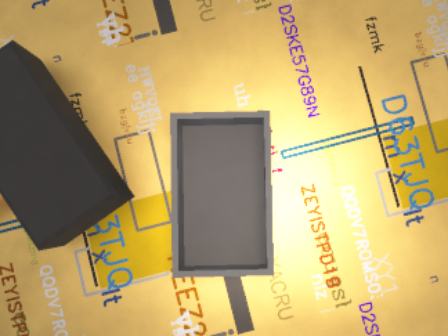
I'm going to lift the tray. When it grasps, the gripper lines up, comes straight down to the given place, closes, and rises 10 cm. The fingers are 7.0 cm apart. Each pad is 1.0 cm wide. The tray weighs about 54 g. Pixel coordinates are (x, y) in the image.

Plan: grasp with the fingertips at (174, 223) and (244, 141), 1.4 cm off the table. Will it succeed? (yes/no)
no
